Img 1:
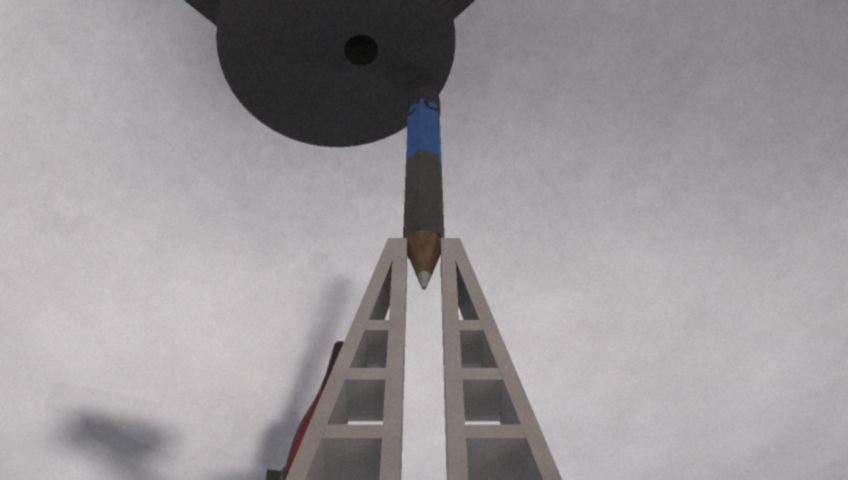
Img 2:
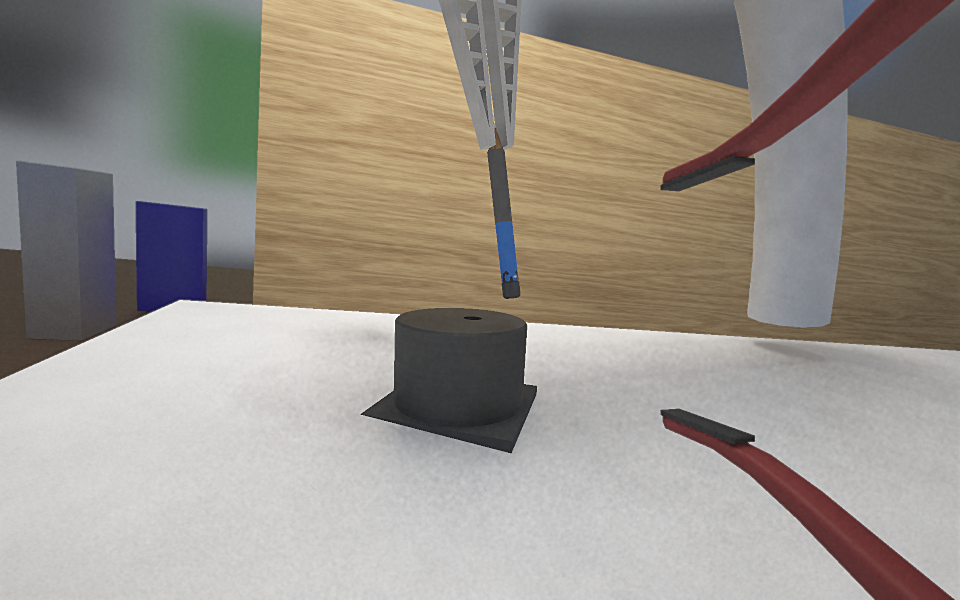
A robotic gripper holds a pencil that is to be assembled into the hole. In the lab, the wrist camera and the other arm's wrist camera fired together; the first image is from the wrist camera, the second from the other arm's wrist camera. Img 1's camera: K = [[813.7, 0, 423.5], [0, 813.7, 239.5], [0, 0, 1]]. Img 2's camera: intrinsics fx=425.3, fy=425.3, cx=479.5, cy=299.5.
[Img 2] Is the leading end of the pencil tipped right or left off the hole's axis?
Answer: right
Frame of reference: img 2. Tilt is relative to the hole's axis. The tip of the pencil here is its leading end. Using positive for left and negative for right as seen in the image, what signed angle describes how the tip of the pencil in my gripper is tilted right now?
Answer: -9.5°
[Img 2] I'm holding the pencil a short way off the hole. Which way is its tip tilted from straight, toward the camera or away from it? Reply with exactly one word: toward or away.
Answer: toward
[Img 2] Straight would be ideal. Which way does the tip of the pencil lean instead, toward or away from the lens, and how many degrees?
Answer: Toward the lens, 2.9°
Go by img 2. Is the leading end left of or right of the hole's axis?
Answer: right
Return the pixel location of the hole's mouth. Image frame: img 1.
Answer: [361, 50]
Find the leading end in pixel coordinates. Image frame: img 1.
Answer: [424, 100]
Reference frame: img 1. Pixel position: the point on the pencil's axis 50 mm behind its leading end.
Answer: [424, 183]
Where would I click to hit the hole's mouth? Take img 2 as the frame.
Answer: [472, 318]
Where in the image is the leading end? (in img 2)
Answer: [512, 297]
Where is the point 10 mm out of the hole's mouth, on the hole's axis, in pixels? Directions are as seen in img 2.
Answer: [473, 300]
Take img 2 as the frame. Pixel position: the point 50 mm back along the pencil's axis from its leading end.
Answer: [501, 204]
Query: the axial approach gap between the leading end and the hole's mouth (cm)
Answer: 1.22 cm
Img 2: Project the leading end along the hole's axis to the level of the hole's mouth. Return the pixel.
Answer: [510, 320]
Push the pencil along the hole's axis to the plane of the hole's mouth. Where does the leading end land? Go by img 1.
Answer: [419, 80]
